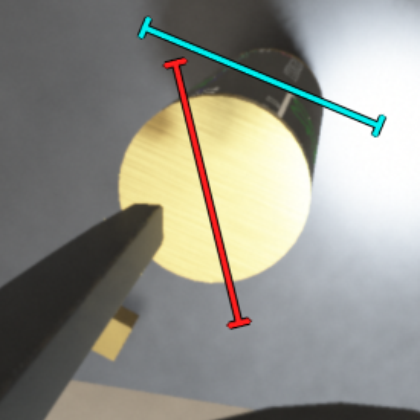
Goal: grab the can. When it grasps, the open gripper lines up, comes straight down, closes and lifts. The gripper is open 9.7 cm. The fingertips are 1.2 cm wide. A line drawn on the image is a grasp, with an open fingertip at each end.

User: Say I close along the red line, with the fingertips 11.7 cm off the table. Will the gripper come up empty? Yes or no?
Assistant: No
